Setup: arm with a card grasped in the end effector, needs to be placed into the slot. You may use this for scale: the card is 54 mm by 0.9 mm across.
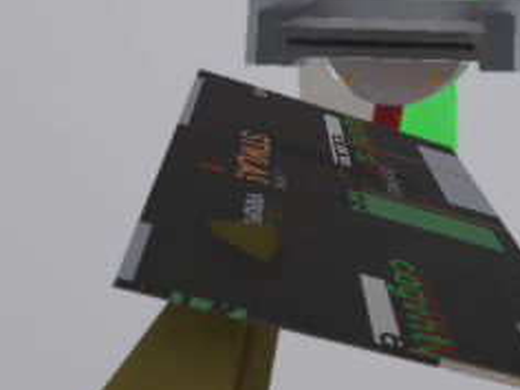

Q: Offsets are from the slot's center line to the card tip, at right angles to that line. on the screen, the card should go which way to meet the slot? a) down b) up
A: b

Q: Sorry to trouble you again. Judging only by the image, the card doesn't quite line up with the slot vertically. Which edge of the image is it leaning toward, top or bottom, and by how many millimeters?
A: Bottom, 6.2 mm

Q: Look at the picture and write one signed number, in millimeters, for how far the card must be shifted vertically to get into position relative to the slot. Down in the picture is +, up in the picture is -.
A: -6.2 mm

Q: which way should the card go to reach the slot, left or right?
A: right

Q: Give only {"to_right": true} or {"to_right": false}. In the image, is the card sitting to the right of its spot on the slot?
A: {"to_right": false}

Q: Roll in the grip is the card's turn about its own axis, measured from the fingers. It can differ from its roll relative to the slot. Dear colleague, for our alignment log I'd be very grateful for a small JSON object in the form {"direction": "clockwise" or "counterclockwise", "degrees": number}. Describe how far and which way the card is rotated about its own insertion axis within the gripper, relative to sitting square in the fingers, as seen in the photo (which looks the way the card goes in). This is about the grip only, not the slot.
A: {"direction": "clockwise", "degrees": 19}

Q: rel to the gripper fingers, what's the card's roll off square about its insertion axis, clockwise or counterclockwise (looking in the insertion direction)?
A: clockwise

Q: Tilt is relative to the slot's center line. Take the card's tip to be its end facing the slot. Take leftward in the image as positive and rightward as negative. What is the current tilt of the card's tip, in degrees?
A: 12°

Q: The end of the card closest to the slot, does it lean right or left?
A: It leans left.

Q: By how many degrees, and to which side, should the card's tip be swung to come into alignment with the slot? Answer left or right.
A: 12 degrees, right

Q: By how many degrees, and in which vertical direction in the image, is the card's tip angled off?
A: 5° up

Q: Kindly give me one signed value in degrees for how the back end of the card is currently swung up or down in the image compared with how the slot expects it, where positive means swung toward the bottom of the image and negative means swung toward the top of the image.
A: +5°

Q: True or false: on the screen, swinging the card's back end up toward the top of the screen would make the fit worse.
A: False

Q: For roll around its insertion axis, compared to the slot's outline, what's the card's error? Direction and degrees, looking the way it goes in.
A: Clockwise 18°

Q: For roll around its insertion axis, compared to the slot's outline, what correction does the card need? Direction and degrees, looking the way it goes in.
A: Counterclockwise 18°
